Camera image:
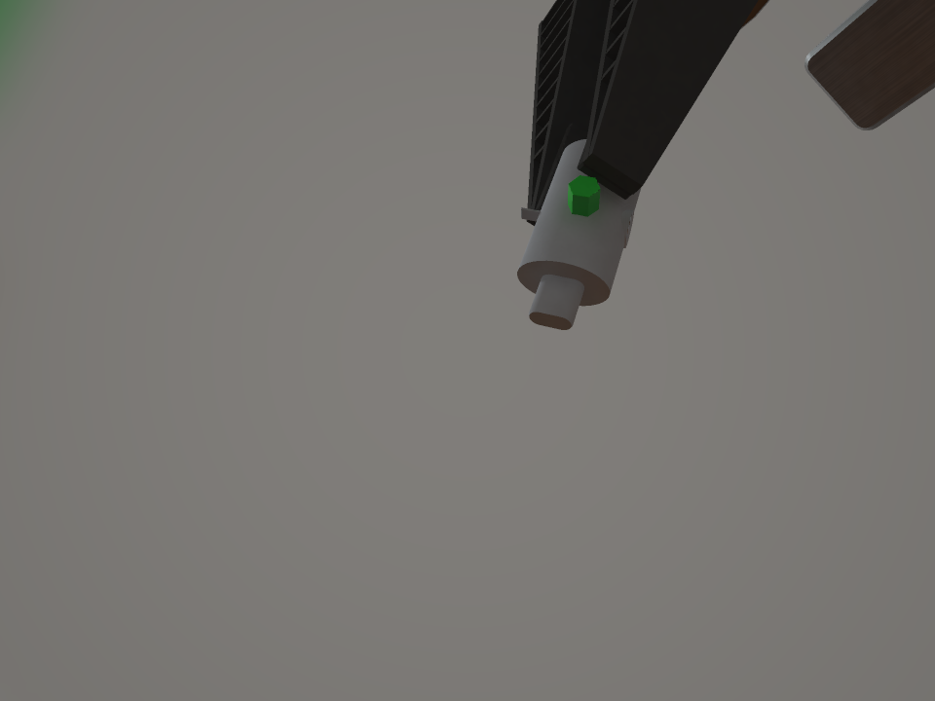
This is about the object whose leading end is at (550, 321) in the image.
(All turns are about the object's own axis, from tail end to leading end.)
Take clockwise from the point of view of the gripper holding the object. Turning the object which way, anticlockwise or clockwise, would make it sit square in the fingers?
Anticlockwise
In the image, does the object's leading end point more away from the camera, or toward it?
Toward
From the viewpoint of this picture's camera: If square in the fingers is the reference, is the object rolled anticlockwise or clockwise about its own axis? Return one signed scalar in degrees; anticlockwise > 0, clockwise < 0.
31.2
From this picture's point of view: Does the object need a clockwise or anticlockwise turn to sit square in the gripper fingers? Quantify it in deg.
31.2° clockwise
